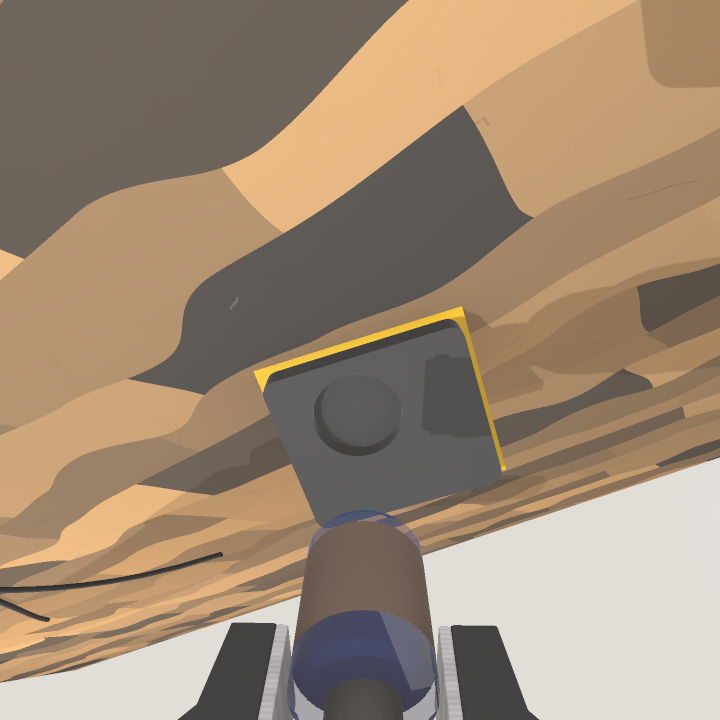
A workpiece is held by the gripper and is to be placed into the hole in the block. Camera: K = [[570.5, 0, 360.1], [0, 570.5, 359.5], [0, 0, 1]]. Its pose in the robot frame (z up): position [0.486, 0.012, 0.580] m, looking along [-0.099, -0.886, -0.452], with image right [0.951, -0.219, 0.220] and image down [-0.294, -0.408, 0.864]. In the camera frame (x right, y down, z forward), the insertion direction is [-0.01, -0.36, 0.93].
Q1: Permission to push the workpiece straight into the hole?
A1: Yes. It's lined up and straight, so slide it straight in.
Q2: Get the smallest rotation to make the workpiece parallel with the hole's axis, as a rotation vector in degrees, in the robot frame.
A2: [2, 1, -1]
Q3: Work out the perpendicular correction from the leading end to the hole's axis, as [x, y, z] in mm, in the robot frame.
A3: [-1.4, -0.7, 0.7]
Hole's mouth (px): [357, 416]
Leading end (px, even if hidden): [364, 553]
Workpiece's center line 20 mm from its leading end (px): [364, 612]
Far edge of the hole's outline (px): [358, 456]
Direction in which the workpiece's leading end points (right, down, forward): [0.01, -0.34, 0.94]
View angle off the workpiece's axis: 39°
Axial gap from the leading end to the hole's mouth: 80.7 mm
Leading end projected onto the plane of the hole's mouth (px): [360, 413]
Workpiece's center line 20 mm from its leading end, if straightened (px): [366, 613]
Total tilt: 2°
